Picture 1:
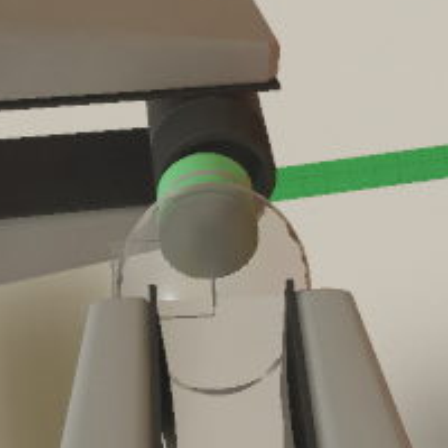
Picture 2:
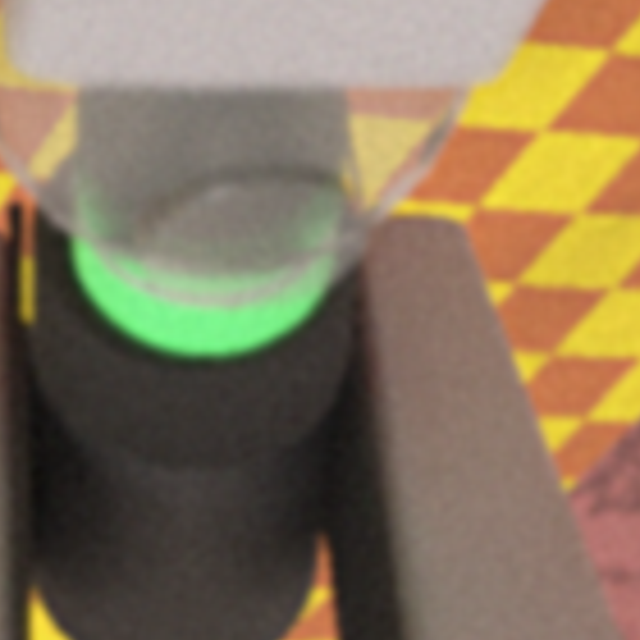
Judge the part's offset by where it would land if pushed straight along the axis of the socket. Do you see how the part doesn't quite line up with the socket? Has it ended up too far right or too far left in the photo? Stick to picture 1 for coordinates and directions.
It's ended up too far left.
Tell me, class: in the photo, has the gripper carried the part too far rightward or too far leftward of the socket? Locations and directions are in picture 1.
It has carried it too far leftward.
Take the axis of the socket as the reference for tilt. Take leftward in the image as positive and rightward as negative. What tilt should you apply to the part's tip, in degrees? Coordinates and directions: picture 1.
2°
